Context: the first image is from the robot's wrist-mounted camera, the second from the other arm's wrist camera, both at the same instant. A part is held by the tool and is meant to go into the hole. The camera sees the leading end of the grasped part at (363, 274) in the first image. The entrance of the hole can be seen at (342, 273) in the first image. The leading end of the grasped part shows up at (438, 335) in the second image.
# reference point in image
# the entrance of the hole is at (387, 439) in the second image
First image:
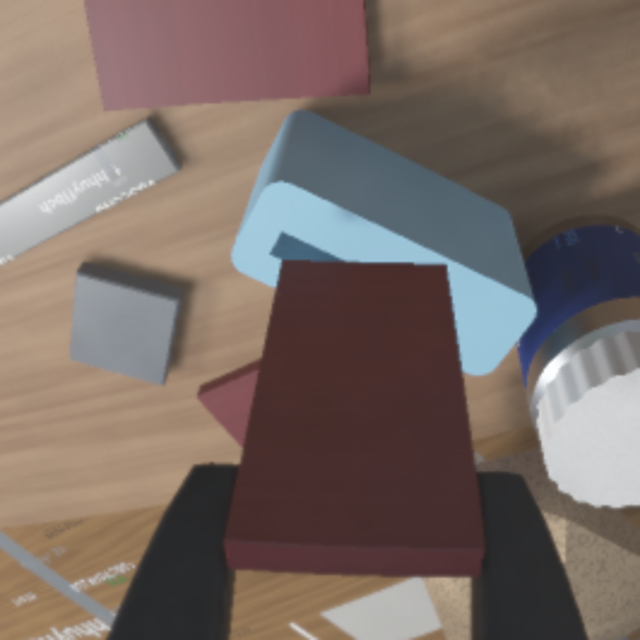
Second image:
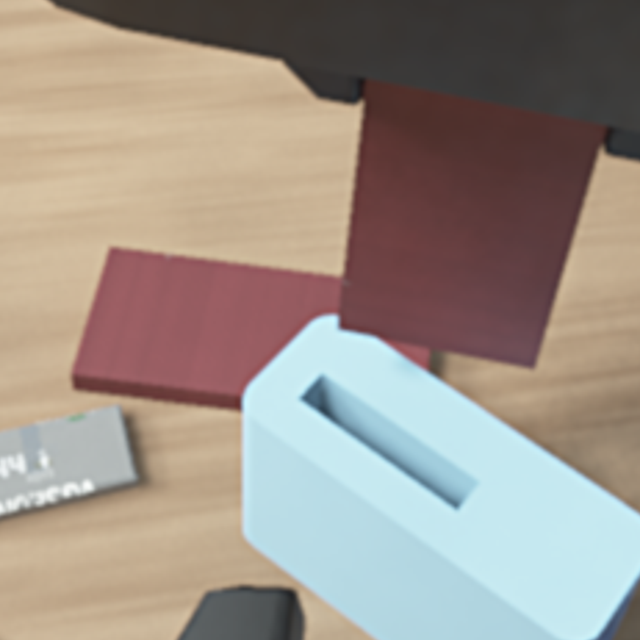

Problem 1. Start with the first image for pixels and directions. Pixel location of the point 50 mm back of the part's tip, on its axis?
(357, 477)
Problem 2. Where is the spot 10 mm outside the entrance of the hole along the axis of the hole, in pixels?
(339, 301)
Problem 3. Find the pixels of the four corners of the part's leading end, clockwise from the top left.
(281, 259), (446, 262), (444, 289), (282, 285)
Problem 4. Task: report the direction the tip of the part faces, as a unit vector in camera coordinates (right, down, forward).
[0.07, -0.46, 0.89]
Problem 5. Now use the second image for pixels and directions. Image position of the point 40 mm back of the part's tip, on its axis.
(476, 150)
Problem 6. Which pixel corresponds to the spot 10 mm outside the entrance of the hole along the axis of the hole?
(392, 403)
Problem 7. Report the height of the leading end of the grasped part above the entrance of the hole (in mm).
15.2 mm
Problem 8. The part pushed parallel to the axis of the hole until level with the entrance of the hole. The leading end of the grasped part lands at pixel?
(427, 392)
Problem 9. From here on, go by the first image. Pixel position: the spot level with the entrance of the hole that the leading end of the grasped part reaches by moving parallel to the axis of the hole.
(365, 233)
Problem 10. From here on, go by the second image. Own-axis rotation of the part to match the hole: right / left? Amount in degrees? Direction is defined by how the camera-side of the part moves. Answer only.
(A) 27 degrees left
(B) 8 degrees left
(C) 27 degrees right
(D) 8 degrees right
A
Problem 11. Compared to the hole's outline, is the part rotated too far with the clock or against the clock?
against
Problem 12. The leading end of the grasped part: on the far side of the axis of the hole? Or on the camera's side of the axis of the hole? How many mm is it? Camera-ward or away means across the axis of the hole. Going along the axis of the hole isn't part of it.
Far side, 9.4 mm
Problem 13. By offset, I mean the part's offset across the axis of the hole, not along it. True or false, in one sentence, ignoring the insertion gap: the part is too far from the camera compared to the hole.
True, it is too far from the camera.
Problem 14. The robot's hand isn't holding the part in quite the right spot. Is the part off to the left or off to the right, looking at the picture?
It's off to the right.
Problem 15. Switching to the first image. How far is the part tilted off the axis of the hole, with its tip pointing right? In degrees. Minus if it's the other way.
-1
